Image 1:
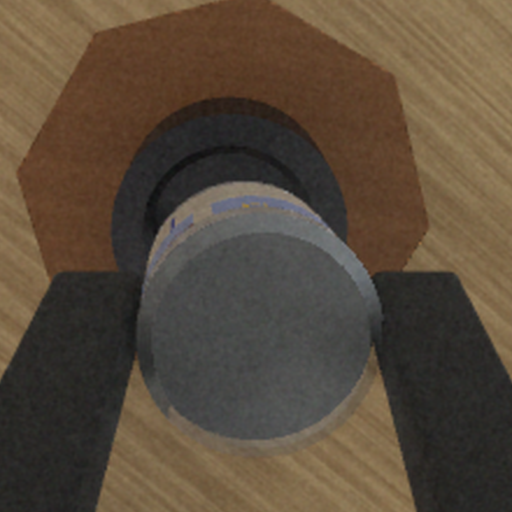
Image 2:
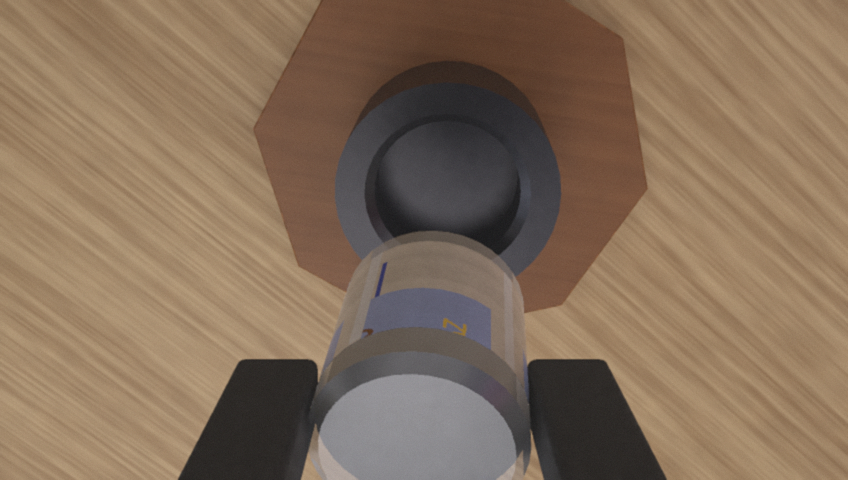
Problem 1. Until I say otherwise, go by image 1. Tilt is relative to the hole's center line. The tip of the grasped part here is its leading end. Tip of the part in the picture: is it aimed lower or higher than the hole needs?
lower
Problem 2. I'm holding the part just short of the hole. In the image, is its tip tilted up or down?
Down
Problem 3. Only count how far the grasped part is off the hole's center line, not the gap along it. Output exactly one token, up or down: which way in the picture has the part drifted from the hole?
up
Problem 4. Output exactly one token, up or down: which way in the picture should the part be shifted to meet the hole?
down
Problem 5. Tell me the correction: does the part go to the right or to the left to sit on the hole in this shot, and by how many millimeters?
To the left, 1.6 millimeters
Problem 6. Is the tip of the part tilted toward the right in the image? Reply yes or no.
no
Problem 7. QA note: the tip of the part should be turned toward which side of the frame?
Right
